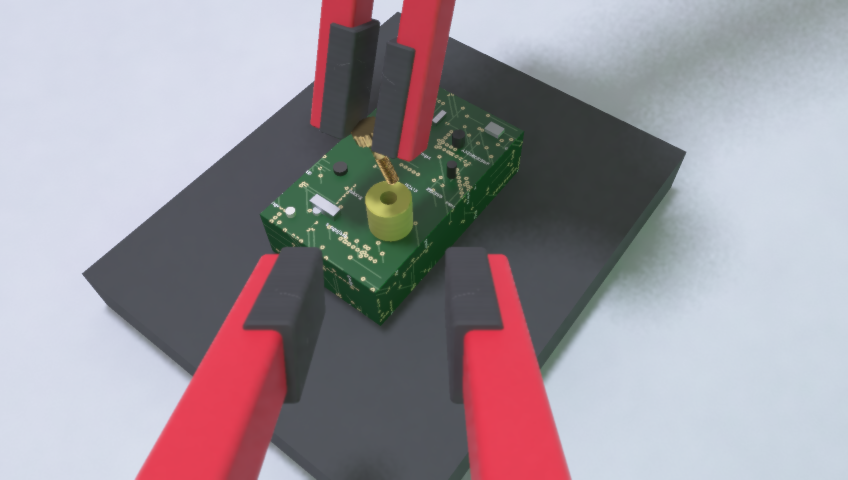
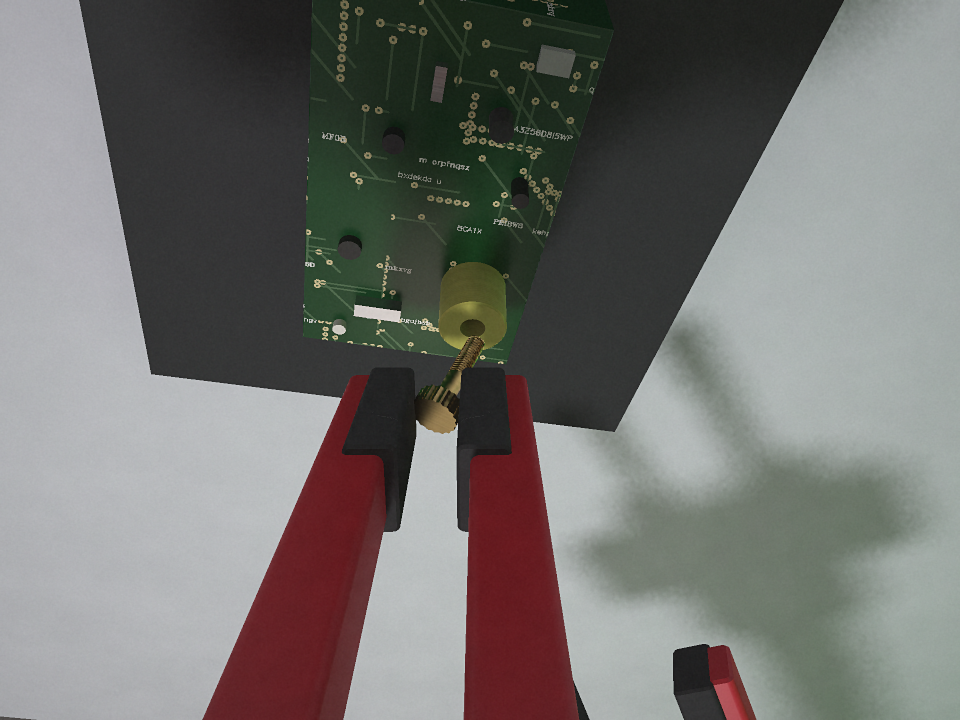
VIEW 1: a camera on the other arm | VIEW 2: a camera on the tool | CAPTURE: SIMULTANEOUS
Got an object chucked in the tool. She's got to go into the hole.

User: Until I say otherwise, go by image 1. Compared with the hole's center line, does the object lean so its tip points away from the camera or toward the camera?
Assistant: toward
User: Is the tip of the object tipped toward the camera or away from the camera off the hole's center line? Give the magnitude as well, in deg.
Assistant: toward, 13°
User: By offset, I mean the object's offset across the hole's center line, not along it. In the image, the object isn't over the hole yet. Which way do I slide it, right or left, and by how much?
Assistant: Left, 2.0 mm
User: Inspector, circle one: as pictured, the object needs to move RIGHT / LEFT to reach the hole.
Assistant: Left
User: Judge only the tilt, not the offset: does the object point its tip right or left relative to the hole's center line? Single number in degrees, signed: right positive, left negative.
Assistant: 18
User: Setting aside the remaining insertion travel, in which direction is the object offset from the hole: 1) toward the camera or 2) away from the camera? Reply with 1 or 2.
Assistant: 2
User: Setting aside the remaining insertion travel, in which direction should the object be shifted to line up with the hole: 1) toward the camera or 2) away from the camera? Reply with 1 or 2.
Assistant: 1
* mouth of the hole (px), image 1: (388, 197)
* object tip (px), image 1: (393, 180)
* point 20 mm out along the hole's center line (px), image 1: (384, 156)
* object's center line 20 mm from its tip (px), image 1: (368, 132)
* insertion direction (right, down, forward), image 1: [0.02, 0.56, 0.83]
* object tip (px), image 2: (476, 342)
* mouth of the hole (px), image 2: (472, 328)
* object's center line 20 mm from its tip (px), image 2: (437, 408)
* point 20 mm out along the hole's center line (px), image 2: (471, 397)
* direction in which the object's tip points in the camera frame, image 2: [0.37, -0.66, 0.65]
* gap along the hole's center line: 6.6 mm
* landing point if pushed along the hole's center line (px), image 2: (476, 320)
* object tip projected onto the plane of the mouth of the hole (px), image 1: (394, 193)
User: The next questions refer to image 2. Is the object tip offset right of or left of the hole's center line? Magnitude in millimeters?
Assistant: right, 0.9 mm
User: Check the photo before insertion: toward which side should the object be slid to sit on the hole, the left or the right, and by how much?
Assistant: The left, 0.9 mm
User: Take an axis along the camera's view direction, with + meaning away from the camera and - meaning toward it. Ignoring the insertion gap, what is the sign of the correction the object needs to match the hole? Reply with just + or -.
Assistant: +
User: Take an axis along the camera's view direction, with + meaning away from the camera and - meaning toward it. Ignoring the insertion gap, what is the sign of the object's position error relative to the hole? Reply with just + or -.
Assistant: -
